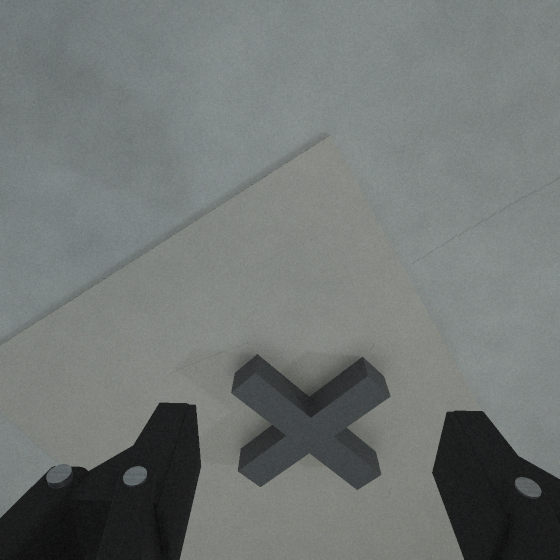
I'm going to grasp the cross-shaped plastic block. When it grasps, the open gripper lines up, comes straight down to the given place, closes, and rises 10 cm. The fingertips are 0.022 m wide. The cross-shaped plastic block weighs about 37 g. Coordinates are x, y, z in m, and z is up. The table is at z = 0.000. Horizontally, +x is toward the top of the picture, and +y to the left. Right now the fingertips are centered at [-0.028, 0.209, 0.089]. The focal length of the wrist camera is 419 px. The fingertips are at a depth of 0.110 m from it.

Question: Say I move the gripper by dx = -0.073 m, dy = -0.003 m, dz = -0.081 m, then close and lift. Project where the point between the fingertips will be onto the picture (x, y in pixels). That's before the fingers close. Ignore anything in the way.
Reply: [308, 424]

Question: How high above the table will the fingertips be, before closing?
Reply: 0.008 m

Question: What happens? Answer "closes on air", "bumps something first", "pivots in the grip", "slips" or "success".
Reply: success

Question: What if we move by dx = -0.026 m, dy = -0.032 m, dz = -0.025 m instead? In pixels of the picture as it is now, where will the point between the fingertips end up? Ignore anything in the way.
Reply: [403, 441]

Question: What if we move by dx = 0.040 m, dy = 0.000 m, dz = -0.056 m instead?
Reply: [312, 229]
